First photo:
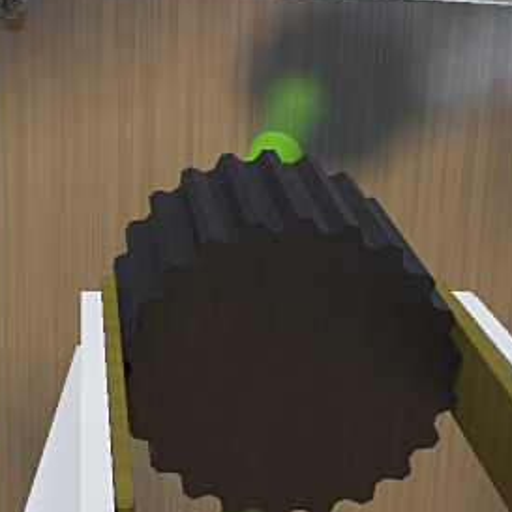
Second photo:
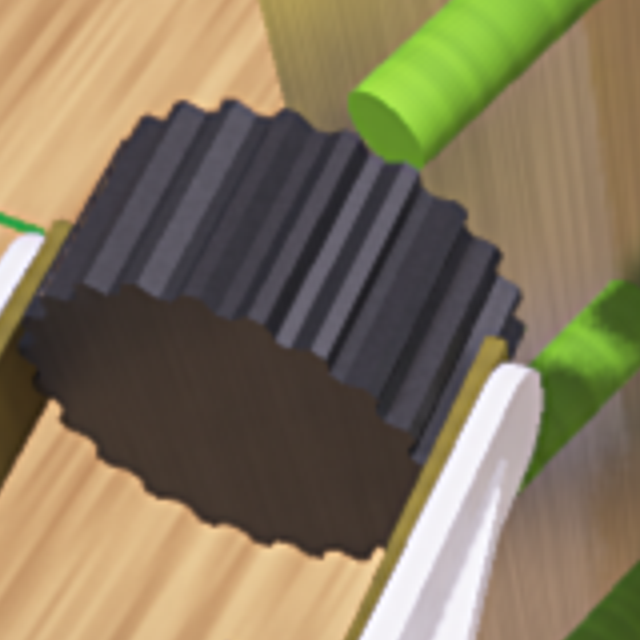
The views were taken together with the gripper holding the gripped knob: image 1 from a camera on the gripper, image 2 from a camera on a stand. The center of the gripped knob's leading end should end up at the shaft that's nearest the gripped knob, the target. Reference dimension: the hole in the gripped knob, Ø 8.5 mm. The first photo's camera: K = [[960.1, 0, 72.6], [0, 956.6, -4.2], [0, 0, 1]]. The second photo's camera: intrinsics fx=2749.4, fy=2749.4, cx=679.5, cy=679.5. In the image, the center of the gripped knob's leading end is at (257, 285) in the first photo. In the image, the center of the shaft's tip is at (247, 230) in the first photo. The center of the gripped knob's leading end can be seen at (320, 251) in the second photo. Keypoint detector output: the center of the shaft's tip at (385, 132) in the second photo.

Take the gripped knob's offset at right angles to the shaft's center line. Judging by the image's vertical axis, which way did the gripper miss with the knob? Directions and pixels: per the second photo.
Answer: Down
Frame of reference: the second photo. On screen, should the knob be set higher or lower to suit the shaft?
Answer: higher
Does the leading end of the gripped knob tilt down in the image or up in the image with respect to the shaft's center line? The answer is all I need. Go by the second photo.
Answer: up
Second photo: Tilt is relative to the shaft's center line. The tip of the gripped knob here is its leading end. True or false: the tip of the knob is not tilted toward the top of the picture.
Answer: False
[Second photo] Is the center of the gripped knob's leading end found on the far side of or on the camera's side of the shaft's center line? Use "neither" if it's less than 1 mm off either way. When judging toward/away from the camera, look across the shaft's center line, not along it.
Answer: neither
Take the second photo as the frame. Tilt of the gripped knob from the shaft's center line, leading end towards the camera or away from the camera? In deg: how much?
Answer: away, 10.1°
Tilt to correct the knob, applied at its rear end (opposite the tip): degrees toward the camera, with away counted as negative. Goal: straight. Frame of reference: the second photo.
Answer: -10.1°
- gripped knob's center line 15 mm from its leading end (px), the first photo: (284, 360)
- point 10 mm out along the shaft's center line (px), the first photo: (234, 265)
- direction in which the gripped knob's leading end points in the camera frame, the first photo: [0.00, -0.22, 0.98]
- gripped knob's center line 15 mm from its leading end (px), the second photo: (242, 403)
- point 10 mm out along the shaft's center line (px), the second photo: (301, 211)
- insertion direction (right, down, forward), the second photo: [0.63, -0.69, 0.36]
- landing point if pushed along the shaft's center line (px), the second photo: (415, 161)
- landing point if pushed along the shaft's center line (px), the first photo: (270, 244)
